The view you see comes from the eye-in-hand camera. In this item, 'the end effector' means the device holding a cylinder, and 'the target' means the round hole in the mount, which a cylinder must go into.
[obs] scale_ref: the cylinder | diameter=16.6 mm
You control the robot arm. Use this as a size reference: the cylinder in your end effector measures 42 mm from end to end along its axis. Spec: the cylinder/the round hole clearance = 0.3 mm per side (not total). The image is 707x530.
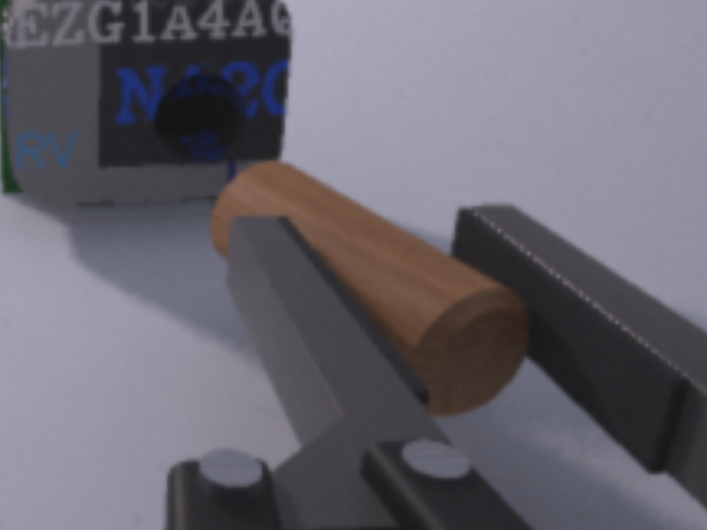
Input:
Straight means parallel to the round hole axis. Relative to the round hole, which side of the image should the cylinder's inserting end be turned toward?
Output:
Right

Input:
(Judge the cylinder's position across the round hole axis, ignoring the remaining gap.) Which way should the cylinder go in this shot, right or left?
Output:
It should go right.

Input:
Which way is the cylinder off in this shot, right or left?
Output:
It's off to the left.

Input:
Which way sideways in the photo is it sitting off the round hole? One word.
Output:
left

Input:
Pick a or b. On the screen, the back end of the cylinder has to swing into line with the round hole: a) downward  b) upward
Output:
b

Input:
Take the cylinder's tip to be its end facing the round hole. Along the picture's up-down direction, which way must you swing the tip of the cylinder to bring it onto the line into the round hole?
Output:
Downward
